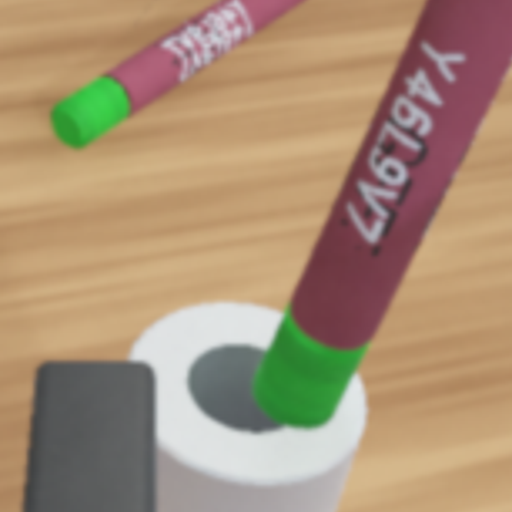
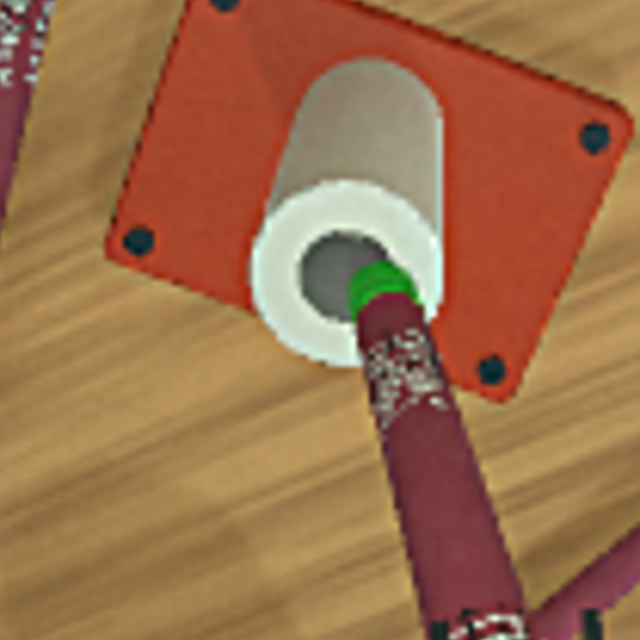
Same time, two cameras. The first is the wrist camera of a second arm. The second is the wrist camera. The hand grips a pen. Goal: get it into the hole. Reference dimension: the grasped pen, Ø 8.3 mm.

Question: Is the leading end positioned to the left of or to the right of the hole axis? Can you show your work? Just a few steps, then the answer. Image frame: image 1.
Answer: Leading end at x=290, y=403, hole at x=246, y=387
Gap along the axis ≈ 0.5 mm
Pushed straight in, it lands at x=289, y=407
Its miss has a component of 46.5 px to the right
Scale that way ≈ 10.65 px/mm
Offset = 46.5 / 10.65 = 4.4 mm
=> right
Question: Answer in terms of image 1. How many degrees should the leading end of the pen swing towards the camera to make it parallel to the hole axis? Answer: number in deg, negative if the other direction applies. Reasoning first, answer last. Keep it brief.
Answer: If it were straight, the pen would be seen about 44° from end-on
It's seen about 47° from end-on
Its rear end leans 47 - 44 = 3° further from the camera, so its leading end points nearer to the camera
=> -3
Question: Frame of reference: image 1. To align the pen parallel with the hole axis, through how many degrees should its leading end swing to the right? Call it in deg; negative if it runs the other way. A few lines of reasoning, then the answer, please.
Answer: Leading end at x=290, y=403
30 mm back along its center line: x=405, y=165
If it were straight, that would be at x=361, y=159
The difference has a component of 44.2 px to the right
At about 12.03 px/mm, that's 44.2 / 12.03 = 3.7 mm
Its rear end leans asin(3.7 / 30) = 7° that way, so its leading end points to the left
=> 7
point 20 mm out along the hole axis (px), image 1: x=288, y=231
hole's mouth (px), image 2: x=346, y=276
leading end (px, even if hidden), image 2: x=381, y=292
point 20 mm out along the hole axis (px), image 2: x=337, y=337
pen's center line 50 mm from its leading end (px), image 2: x=433, y=470
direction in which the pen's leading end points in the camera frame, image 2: [-0.12, -0.48, 0.87]
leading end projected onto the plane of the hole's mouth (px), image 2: x=381, y=290
